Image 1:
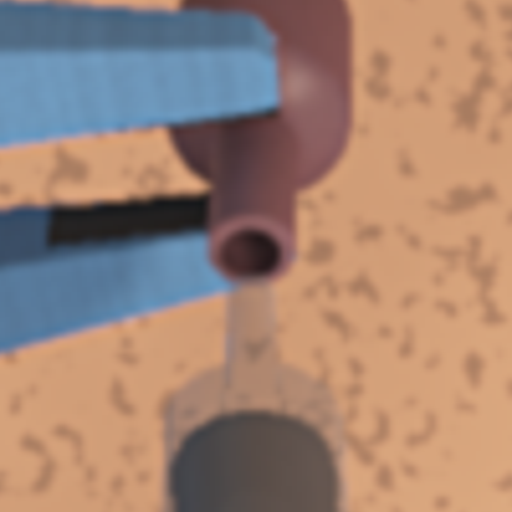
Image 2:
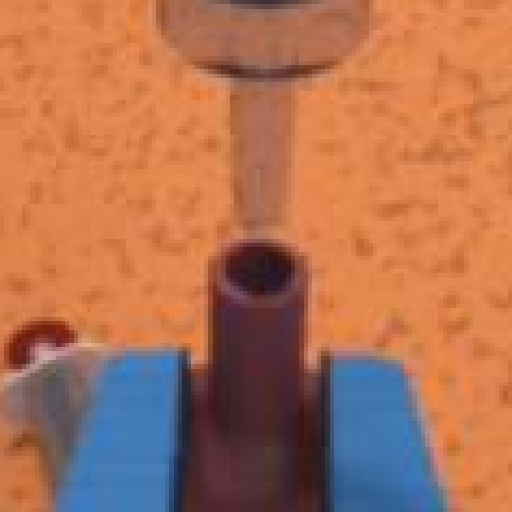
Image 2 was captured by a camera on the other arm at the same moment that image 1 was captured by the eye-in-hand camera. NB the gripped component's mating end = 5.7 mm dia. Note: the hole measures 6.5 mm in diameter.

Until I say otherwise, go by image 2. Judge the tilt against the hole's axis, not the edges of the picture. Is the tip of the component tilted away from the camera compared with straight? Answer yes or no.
no
